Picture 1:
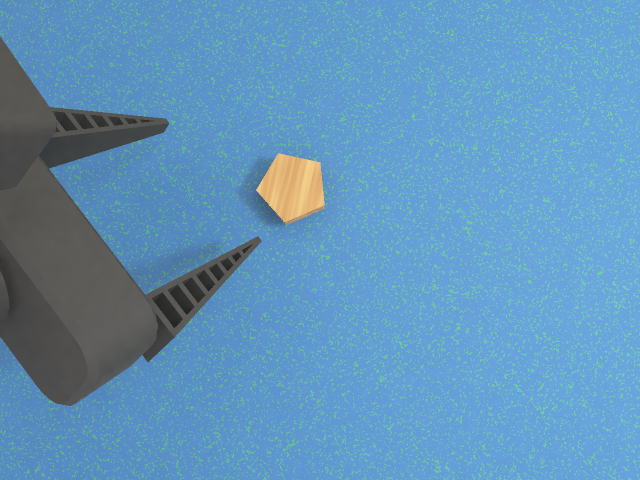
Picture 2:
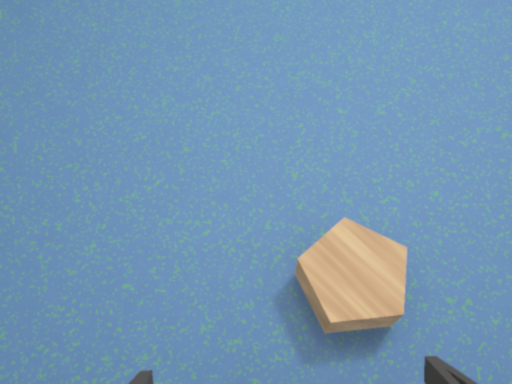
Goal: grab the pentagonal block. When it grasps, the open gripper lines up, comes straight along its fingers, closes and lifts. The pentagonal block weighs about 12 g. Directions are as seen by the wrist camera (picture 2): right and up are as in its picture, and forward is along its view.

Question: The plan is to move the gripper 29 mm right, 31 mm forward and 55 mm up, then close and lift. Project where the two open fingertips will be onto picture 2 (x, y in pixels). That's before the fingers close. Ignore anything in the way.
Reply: (248, 201) and (470, 191)

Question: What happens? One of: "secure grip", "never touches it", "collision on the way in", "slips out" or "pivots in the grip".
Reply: never touches it
